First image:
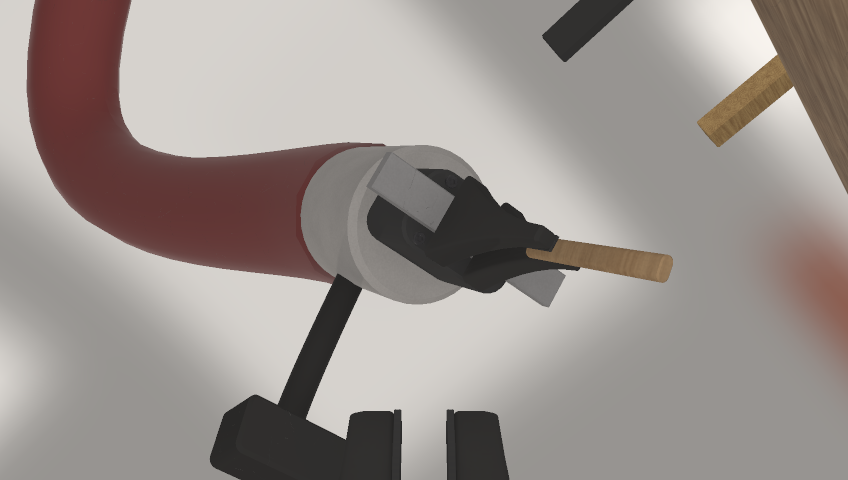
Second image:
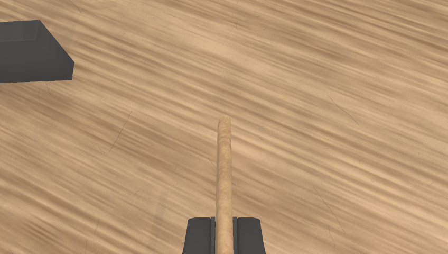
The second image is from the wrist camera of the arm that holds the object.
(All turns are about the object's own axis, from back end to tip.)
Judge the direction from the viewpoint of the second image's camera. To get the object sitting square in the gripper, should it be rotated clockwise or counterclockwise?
counterclockwise
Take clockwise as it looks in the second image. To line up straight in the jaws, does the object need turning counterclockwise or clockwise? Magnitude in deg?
counterclockwise, 11°
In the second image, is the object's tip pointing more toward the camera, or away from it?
away
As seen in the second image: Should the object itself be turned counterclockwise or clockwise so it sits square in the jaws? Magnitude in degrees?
counterclockwise, 11°
